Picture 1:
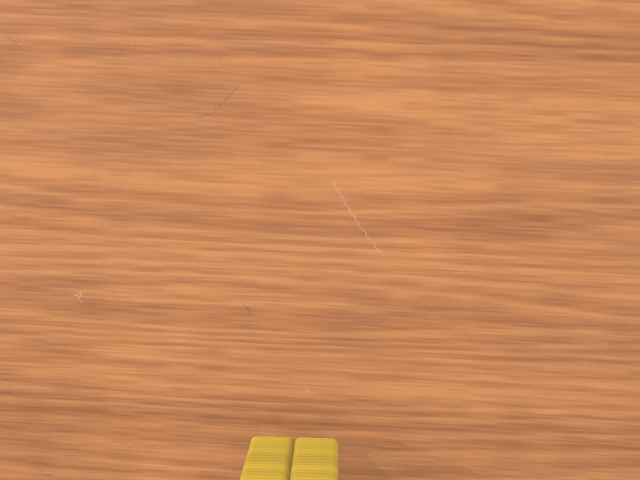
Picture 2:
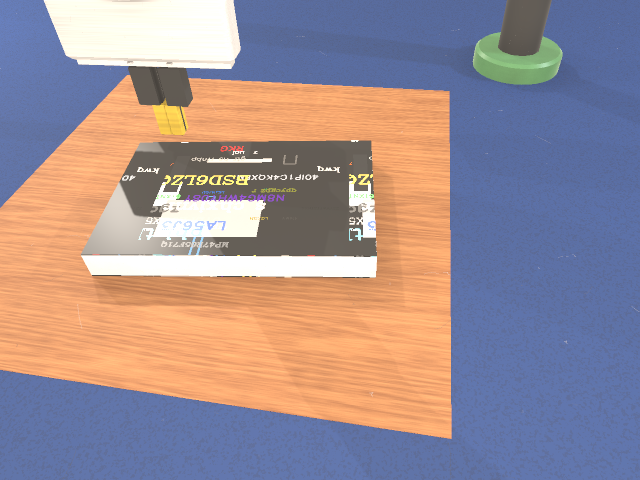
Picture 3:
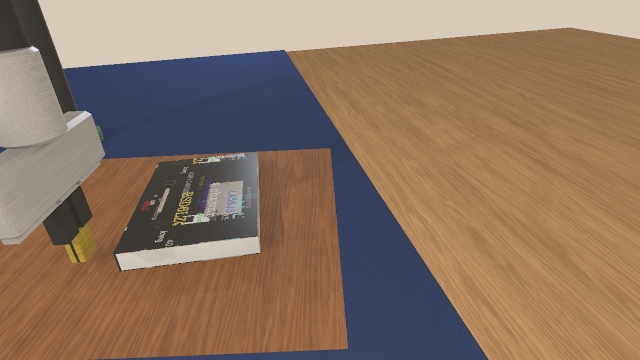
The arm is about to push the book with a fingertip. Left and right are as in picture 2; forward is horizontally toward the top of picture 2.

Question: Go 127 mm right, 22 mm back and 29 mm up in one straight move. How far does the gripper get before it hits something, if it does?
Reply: All the way
